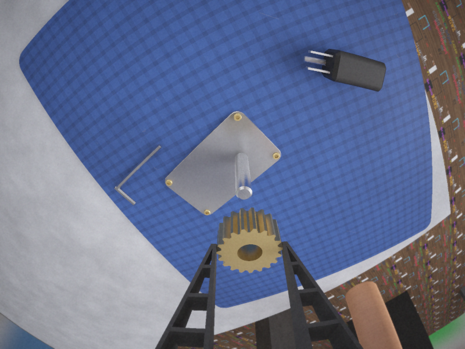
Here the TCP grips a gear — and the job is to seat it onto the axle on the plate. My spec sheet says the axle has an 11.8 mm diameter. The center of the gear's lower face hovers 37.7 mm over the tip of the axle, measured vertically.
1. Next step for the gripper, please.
Move the gear 0.8 mm to the left. Then push it straight on.
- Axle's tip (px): (244,194)
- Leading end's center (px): (248,231)
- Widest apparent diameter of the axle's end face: 13 px
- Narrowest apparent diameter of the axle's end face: 10 px
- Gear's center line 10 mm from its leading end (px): (249,243)
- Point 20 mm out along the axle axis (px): (245,212)
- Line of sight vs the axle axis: 35°
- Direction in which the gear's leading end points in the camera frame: [0.00, -0.50, 0.86]
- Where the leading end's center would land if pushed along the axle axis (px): (245,194)
